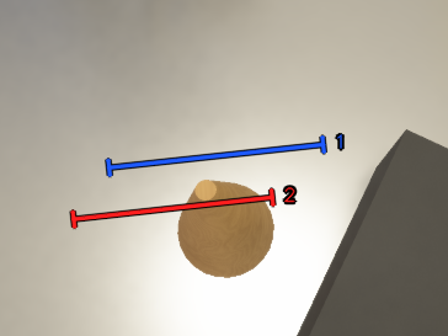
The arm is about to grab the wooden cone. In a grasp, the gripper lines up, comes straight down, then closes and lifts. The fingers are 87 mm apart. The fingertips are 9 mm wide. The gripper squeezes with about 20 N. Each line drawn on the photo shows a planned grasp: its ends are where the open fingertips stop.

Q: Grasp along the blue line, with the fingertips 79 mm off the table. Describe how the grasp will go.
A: The fingers miss it, and close on air.
